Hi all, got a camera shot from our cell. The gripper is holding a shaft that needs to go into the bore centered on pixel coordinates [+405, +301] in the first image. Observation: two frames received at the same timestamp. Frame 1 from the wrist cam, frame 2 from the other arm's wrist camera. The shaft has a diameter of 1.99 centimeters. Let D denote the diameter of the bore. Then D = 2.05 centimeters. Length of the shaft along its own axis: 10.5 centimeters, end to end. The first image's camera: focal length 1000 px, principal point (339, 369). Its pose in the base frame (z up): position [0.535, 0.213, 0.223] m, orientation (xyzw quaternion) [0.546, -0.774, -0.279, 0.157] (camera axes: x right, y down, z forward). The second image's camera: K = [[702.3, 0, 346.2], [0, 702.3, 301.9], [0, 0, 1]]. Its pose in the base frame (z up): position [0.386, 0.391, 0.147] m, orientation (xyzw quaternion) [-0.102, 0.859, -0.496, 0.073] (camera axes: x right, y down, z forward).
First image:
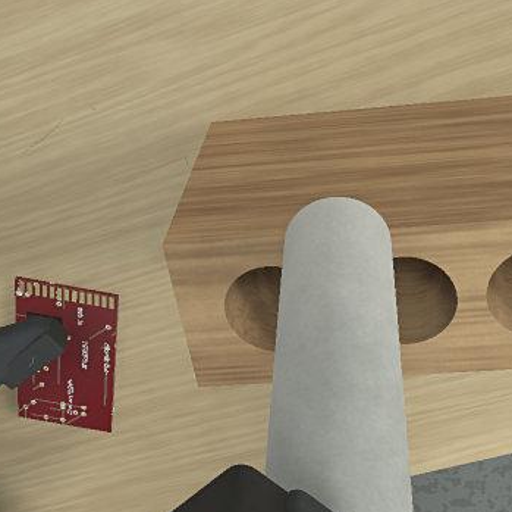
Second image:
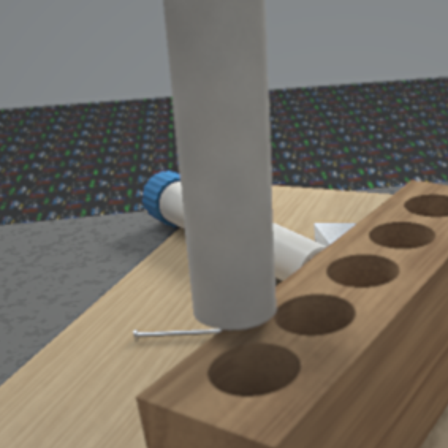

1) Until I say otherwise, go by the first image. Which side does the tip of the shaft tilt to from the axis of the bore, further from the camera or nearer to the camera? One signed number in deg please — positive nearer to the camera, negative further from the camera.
0
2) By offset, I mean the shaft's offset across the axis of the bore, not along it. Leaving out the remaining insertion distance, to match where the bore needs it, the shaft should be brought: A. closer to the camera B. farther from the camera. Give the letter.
B
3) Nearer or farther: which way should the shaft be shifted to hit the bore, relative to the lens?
Farther
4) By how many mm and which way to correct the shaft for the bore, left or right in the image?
14 mm right
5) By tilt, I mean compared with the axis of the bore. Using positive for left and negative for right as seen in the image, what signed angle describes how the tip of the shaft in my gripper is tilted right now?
4°
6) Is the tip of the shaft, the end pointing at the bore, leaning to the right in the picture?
No
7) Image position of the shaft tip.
(337, 245)
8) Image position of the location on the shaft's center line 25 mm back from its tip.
(337, 321)
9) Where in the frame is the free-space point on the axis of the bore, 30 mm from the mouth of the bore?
(403, 397)
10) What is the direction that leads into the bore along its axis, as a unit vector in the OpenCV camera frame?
[0.06, -0.60, 0.79]
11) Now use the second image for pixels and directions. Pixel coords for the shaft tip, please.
(235, 309)
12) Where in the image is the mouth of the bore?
(314, 313)
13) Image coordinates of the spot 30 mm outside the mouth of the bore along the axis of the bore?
(308, 199)
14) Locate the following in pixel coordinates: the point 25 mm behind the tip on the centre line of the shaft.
(228, 211)
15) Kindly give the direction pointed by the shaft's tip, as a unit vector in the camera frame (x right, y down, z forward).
[-0.01, 0.89, 0.45]
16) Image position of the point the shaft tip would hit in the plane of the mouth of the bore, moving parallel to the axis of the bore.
(236, 320)
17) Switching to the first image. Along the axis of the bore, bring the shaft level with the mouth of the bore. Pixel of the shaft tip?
(338, 236)
